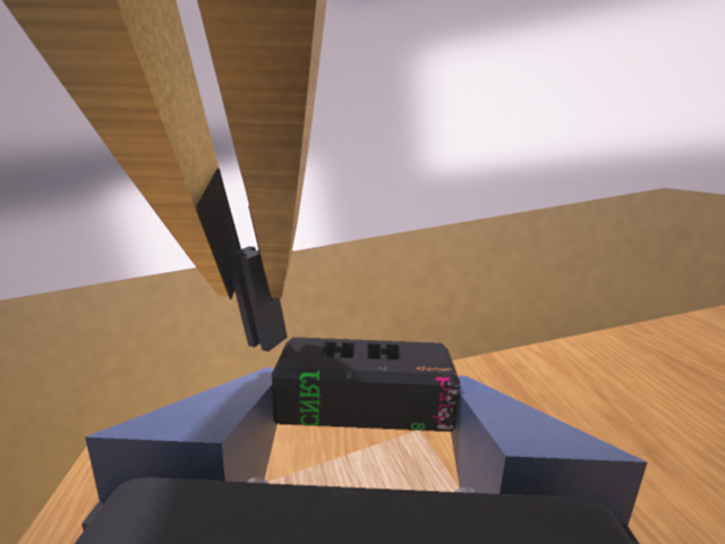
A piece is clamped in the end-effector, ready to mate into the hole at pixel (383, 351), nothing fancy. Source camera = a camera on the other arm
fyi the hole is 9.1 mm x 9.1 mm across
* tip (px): [268, 341]
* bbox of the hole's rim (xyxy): [367, 343, 400, 360]
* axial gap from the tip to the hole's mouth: 1 mm
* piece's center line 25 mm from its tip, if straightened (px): [264, 257]
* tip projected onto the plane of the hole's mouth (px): [268, 344]
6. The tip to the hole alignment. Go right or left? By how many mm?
right, 33 mm
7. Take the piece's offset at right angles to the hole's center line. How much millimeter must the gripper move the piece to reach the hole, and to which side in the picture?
33 mm to the right
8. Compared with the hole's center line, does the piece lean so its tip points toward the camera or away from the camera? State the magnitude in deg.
away, 5°
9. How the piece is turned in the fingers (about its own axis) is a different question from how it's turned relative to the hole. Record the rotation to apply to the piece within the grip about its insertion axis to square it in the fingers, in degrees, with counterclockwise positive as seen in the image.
+30°
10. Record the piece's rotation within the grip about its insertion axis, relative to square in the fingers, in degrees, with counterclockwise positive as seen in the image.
-30°
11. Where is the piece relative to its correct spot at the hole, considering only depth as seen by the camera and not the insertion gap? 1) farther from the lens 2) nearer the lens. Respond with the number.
1
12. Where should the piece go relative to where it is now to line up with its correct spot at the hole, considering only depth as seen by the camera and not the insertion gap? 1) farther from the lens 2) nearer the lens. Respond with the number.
2
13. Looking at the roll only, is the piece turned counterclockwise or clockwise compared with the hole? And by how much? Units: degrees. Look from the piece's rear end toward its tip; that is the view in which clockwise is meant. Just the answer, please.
clockwise, 30°
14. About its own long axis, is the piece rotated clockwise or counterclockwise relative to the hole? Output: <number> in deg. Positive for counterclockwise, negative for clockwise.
-30
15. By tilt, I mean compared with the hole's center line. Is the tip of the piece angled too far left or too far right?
Too far right
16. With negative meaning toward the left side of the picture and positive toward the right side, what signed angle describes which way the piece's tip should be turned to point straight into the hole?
-8°
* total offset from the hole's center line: 33 mm
